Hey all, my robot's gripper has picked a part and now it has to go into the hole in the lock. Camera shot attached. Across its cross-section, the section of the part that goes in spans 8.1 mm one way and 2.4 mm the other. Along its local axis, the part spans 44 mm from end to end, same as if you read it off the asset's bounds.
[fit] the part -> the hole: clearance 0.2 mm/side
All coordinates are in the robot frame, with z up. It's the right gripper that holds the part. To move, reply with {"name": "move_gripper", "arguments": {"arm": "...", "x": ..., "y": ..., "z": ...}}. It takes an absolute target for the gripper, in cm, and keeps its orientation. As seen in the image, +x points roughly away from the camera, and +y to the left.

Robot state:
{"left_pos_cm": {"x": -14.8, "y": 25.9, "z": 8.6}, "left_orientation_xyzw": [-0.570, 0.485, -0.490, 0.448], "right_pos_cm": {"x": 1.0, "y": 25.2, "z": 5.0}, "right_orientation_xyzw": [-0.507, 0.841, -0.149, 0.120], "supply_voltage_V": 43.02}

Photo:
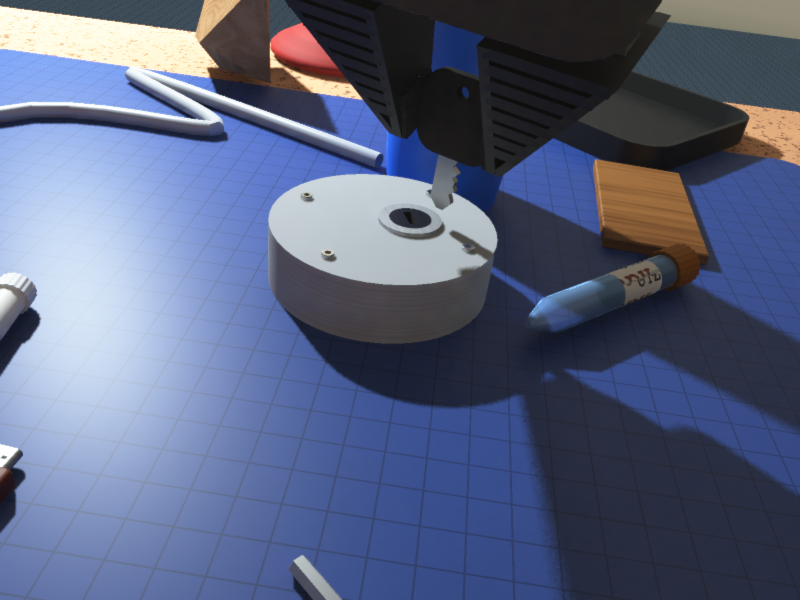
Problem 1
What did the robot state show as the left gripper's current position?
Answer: {"x": -14.8, "y": 25.9, "z": 8.6}
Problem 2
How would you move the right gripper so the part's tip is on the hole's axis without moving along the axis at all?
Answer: {"name": "move_gripper", "arguments": {"arm": "right", "x": 0.8, "y": 26.1, "z": 5.0}}
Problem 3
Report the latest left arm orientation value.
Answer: [-0.570, 0.485, -0.490, 0.448]
